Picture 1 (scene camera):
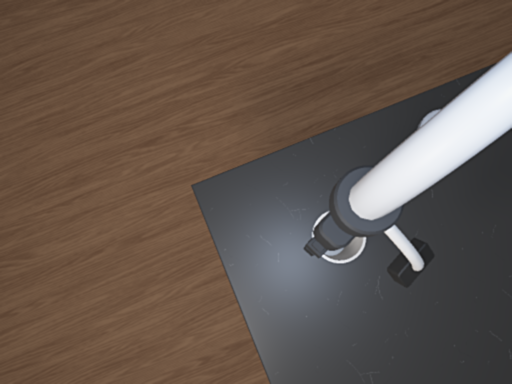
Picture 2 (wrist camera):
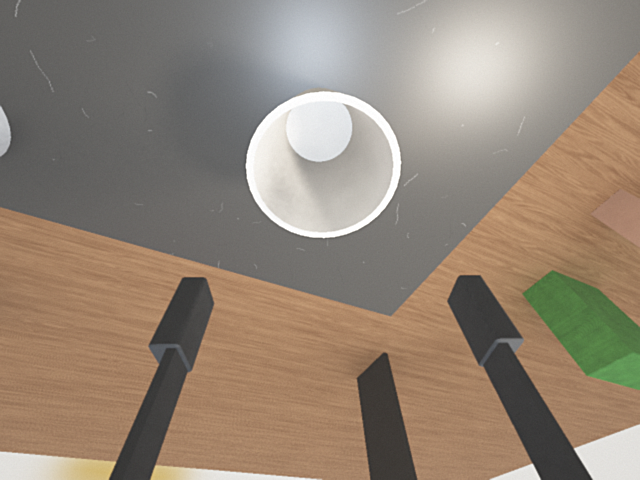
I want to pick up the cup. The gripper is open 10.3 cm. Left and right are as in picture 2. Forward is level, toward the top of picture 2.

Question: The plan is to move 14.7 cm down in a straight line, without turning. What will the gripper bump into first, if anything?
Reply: Nothing
